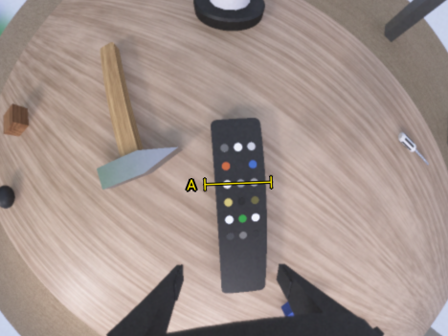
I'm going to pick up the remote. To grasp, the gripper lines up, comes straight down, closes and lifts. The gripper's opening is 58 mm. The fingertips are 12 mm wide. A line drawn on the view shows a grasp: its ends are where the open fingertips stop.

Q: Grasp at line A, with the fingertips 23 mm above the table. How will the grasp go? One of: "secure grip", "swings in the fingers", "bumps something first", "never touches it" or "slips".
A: never touches it
